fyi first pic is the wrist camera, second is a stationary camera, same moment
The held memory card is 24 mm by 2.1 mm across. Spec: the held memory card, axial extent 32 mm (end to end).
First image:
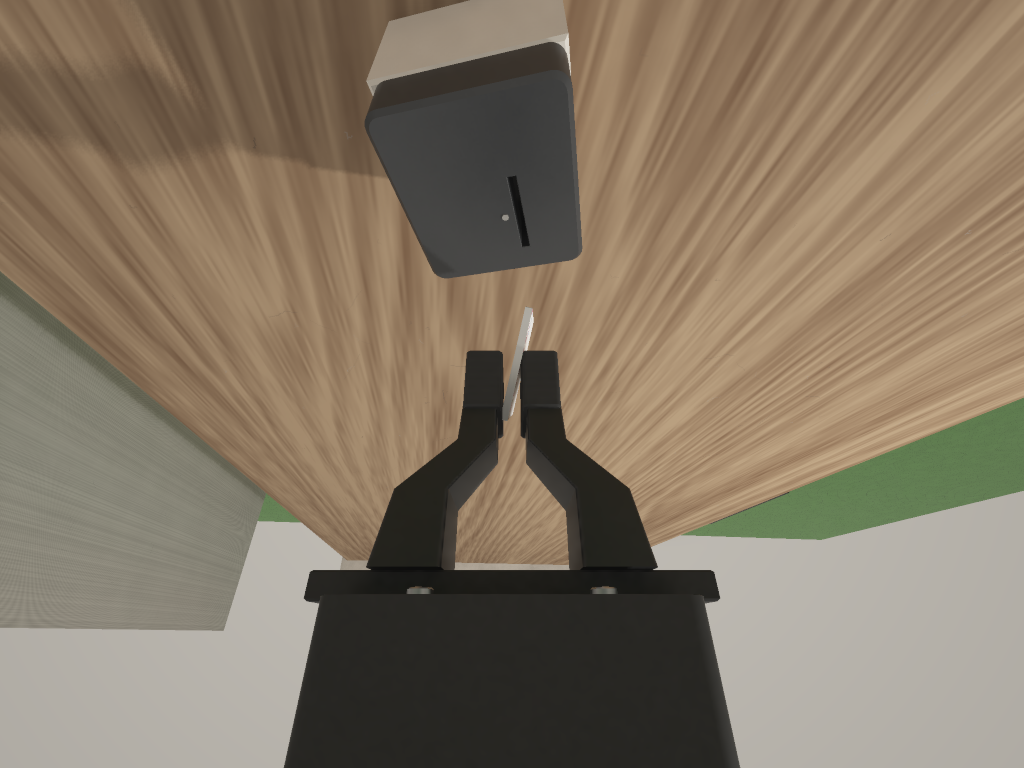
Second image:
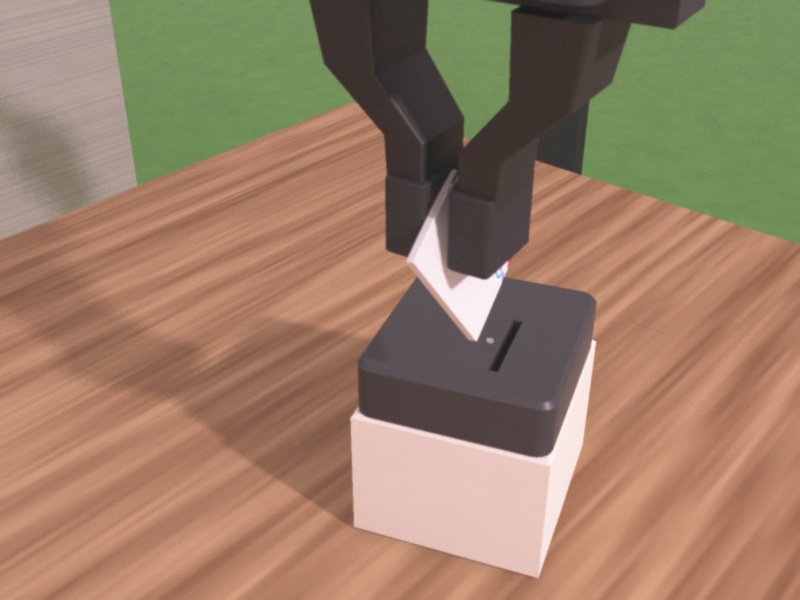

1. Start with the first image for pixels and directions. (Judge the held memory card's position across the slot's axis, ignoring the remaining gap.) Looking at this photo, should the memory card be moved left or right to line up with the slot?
It should be moved left.
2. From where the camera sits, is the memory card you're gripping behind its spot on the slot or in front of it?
Behind
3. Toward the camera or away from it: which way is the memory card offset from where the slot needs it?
Away
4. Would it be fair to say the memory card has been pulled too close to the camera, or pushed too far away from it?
pushed
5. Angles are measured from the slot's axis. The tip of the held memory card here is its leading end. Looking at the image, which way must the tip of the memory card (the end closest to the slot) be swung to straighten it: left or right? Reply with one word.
left
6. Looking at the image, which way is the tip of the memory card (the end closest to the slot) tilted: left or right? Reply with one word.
right
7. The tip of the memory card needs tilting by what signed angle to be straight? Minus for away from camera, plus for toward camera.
-31°
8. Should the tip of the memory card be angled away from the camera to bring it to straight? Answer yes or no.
yes
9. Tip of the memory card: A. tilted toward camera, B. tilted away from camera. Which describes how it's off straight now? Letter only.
A
